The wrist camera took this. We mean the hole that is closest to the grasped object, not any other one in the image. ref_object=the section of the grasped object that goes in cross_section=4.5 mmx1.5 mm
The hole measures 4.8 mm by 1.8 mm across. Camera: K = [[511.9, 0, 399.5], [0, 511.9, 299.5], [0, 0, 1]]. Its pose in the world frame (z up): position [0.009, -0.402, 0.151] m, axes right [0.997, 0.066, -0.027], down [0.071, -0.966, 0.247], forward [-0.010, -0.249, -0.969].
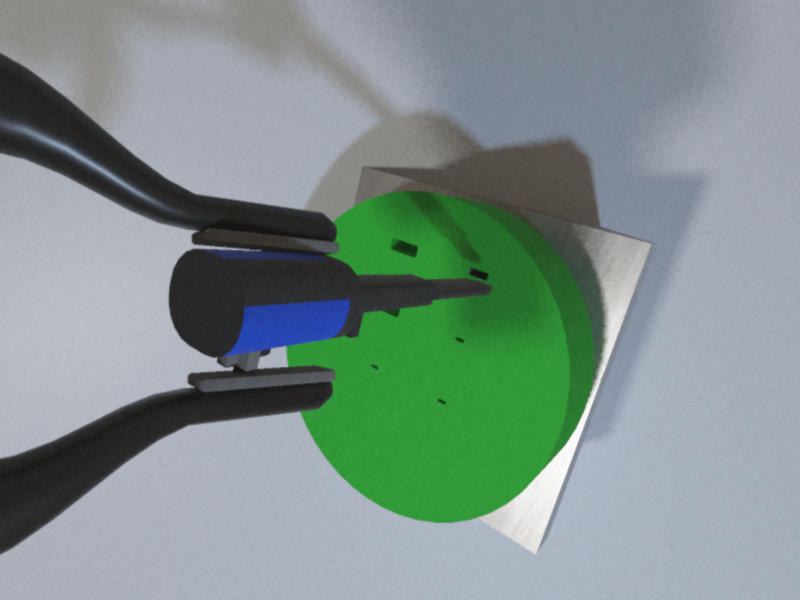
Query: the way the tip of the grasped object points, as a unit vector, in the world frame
[0.54, -0.12, -0.83]
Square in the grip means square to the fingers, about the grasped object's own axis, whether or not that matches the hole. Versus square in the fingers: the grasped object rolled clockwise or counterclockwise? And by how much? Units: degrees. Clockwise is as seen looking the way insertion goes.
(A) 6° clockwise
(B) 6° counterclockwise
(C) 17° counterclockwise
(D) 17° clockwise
D
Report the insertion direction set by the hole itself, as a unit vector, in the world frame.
[0.54, -0.10, -0.84]
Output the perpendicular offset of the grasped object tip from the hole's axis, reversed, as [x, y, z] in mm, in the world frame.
[-3.4, 1.7, -2.4]
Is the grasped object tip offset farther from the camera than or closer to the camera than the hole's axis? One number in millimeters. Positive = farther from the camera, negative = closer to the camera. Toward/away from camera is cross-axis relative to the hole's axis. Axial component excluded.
-3.6
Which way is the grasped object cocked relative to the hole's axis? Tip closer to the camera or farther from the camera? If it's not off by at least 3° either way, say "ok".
ok
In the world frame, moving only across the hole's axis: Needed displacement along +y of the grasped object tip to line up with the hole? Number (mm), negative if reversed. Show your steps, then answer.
Move down in the image ≈ -2.8 mm, along [0.17, -0.96, 0.22]
Move farther from the camera ≈ 3.6 mm, along [-0.82, -0.26, -0.50]
y: -2.8 × -0.96 + 3.6 × -0.26 = 1.8 mm
So: 1.8
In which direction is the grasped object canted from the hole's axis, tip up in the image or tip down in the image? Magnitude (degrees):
2° down
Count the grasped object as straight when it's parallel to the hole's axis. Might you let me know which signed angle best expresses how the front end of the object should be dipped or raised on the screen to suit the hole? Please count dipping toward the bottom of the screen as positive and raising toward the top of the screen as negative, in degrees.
-2°
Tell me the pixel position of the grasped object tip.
(483,285)
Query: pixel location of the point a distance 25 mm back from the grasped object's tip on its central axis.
(426,289)
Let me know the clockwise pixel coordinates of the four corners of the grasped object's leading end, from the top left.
(475,279), (493,285), (491,292), (473,286)
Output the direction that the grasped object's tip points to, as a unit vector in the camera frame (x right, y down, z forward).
[0.55, -0.05, 0.83]
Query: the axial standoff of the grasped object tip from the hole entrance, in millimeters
5.8
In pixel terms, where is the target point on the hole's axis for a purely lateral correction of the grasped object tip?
(467,275)
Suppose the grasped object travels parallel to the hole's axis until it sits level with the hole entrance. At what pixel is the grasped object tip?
(494,284)
